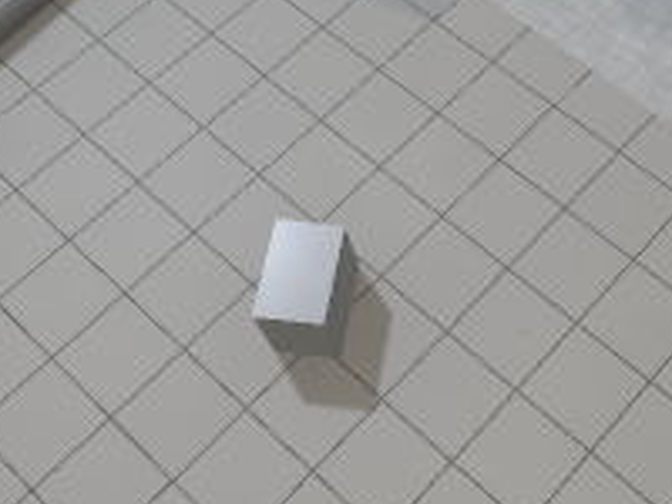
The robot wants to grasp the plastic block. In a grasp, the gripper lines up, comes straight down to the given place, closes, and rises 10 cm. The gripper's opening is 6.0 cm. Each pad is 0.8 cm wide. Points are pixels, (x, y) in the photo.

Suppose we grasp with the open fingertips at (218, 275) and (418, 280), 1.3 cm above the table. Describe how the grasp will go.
It's held firmly, and lifts cleanly.
